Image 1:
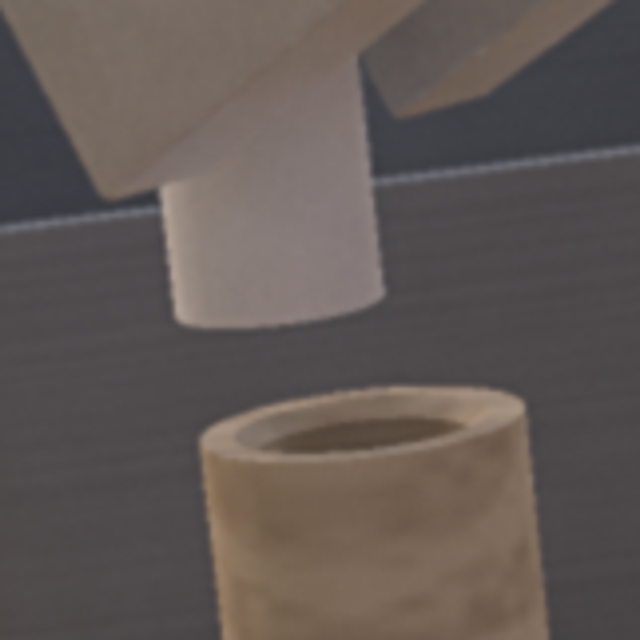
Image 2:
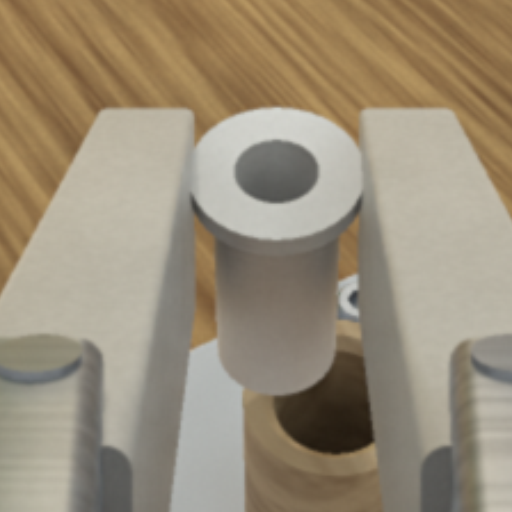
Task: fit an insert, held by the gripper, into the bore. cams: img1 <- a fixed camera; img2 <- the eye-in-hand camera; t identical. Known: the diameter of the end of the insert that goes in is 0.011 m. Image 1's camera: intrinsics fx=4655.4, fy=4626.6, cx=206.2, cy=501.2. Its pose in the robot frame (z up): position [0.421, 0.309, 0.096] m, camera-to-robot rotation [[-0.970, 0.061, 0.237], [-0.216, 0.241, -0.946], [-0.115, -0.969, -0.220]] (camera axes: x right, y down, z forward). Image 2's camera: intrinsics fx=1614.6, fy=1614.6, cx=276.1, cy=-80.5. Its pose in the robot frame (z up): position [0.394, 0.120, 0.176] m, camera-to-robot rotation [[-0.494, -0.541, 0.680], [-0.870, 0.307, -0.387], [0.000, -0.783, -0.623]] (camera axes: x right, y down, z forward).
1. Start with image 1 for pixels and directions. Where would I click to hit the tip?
(279, 305)
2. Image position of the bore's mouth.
(361, 423)
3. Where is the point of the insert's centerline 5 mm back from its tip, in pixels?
(268, 212)
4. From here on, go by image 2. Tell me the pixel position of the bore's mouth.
(334, 394)
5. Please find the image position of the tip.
(276, 345)
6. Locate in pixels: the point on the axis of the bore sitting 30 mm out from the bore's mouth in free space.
(342, 180)
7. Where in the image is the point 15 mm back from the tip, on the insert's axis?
(276, 238)
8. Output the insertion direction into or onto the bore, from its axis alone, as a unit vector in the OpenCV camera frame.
[0.00, 0.78, 0.62]
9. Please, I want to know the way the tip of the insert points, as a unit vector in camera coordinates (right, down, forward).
[0.00, 0.78, 0.62]
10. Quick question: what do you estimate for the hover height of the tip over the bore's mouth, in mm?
7.7 mm
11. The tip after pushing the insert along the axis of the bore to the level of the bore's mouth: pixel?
(276, 394)
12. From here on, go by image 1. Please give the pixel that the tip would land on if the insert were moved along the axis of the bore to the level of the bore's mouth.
(295, 446)
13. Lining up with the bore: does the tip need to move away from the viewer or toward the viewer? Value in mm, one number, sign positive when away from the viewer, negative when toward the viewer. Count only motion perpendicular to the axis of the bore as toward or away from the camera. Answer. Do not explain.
+4.2
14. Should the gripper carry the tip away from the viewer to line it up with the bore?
yes
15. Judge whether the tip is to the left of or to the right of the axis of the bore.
left
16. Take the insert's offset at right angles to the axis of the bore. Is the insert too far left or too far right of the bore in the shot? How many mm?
Left, 3.6 mm
